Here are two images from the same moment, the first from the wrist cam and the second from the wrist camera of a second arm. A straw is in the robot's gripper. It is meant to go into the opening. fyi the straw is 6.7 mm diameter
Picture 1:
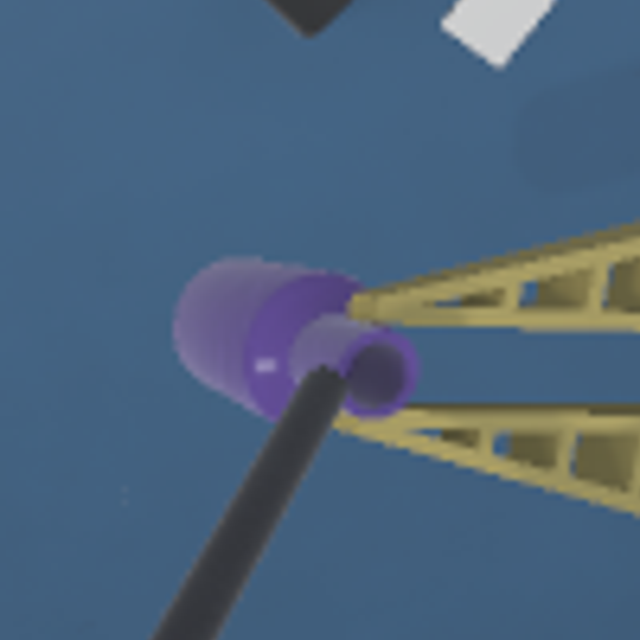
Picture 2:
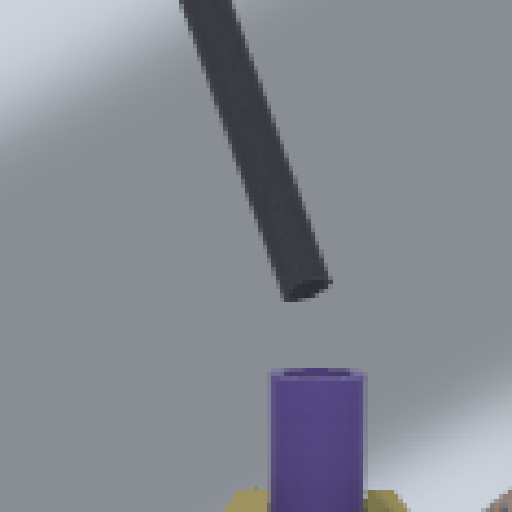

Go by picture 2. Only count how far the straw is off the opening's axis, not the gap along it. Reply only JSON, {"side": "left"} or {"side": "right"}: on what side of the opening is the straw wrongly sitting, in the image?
{"side": "left"}
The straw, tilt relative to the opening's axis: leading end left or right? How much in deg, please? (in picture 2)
right, 19.0°
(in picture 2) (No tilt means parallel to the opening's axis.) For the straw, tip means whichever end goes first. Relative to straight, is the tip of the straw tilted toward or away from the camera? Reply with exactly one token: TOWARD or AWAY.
TOWARD
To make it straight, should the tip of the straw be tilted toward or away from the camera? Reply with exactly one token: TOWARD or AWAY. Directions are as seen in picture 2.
AWAY
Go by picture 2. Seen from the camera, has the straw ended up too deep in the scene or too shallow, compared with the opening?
Too deep
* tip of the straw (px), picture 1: [323, 390]
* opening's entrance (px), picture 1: [377, 375]
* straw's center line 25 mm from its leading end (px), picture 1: [276, 474]
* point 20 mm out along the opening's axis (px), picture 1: [416, 389]
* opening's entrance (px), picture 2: [317, 373]
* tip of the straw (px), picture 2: [307, 290]
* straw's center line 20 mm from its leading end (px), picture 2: [257, 149]
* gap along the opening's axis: 9.2 mm
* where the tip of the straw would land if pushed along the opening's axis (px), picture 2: [306, 362]
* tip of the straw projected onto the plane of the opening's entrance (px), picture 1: [308, 384]
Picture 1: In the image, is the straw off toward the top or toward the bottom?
Bottom
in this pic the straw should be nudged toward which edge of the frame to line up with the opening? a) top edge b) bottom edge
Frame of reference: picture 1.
a
